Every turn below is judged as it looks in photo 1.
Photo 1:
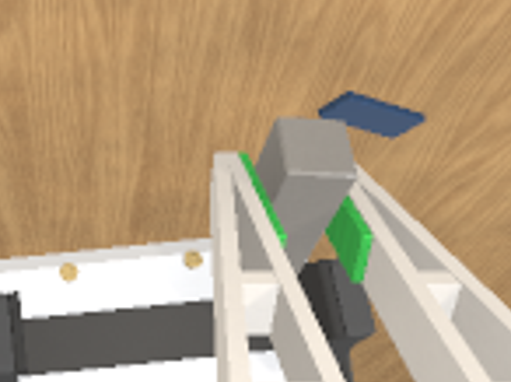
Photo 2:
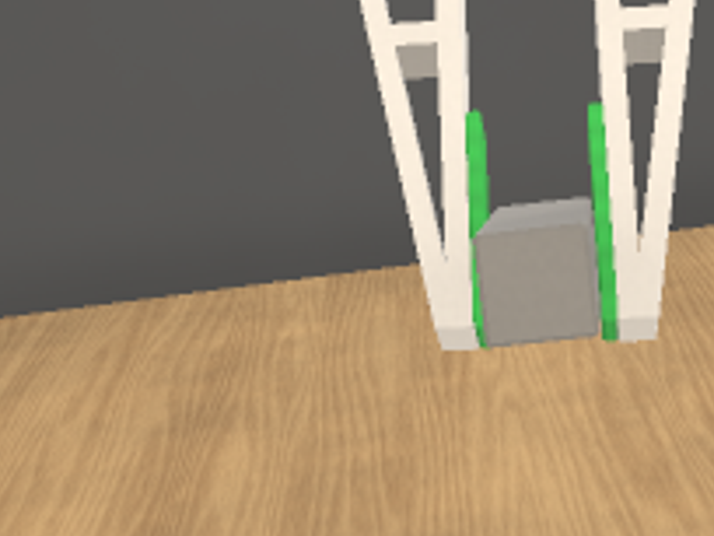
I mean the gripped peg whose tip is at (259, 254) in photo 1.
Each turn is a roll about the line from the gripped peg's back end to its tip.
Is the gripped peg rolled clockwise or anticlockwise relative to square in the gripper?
Clockwise
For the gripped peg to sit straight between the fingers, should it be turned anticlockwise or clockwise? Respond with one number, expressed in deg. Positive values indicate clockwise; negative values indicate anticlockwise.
-3
